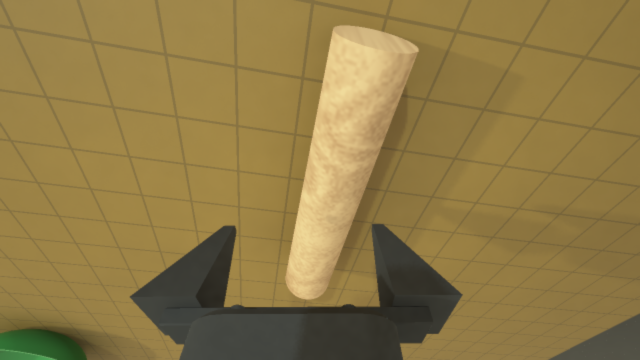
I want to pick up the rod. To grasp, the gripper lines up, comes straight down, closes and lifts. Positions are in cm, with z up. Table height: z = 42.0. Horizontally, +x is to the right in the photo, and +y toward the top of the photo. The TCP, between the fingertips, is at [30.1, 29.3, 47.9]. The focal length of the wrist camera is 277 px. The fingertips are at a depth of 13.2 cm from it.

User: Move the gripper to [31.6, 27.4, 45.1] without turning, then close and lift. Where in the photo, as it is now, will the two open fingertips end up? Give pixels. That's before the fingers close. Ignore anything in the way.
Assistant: [278, 213] and [387, 212]

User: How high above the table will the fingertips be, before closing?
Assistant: 3.1 cm

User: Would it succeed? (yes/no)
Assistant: no

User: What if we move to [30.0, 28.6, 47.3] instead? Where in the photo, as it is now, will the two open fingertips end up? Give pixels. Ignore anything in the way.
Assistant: [239, 228] and [367, 227]

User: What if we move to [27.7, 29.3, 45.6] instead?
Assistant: [203, 194] and [323, 193]

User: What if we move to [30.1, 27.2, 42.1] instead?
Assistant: [261, 182] and [356, 181]

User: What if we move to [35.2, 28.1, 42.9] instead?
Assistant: [337, 180] and [438, 179]
